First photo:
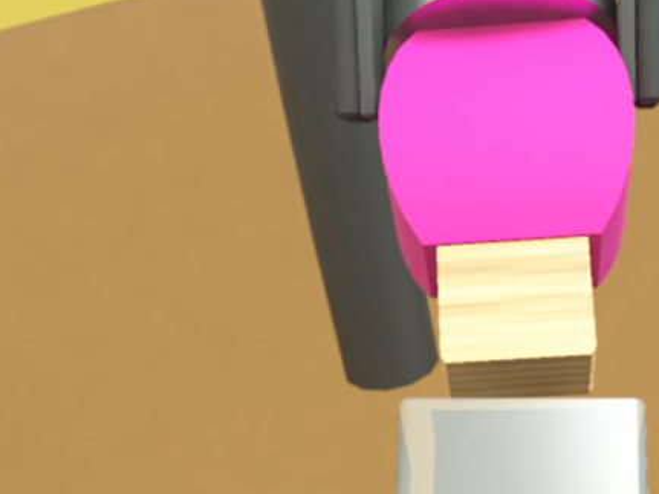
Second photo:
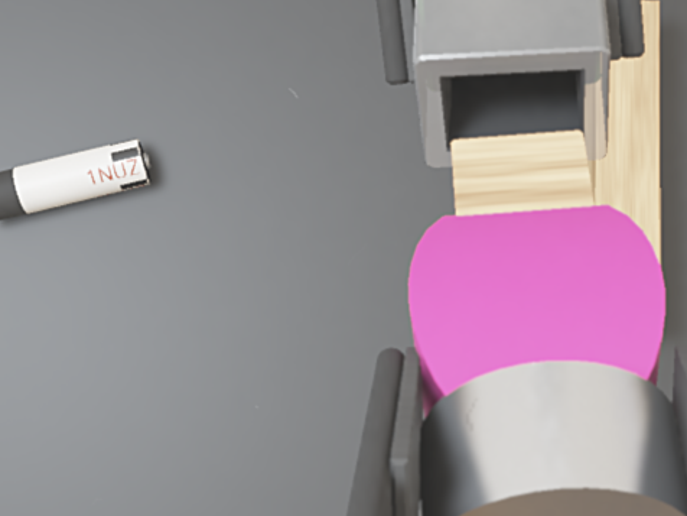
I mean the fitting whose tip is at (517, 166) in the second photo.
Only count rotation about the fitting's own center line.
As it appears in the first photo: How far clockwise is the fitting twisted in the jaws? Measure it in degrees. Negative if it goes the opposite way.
2.3
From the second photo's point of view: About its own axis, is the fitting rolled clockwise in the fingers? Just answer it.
no
